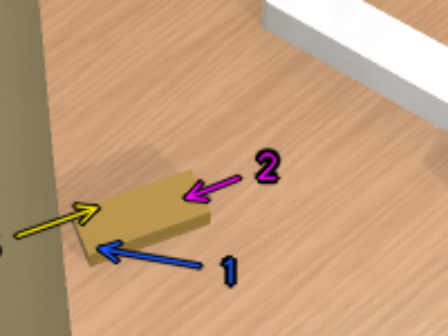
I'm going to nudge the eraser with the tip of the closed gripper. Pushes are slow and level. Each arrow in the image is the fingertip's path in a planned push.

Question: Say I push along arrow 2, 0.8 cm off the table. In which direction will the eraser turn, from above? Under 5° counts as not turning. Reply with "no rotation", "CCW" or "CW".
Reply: no rotation

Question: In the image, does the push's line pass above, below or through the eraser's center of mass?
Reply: Through it
